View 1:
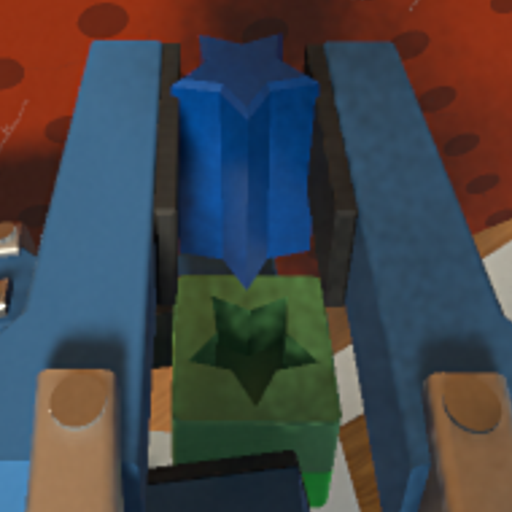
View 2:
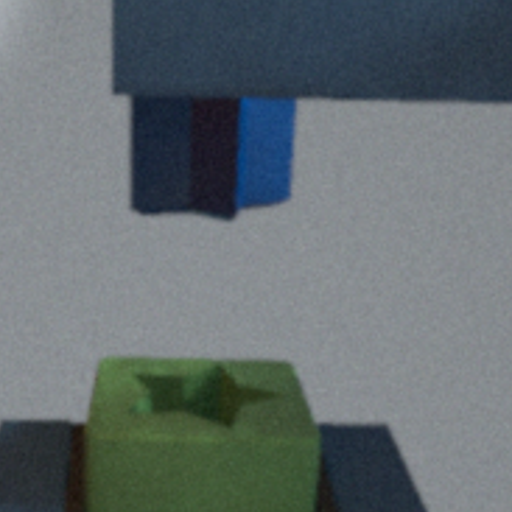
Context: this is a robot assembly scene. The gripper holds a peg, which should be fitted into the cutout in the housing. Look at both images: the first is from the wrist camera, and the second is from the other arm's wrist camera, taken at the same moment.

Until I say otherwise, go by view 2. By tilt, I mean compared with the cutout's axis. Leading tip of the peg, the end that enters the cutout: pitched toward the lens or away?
Away
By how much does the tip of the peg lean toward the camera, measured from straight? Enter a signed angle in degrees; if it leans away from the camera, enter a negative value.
-2°
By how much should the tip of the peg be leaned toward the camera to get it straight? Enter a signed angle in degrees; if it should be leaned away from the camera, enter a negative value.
2°
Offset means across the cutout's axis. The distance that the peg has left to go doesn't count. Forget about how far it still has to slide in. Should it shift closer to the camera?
No
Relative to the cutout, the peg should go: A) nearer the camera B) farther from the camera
B
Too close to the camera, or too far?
Too close.
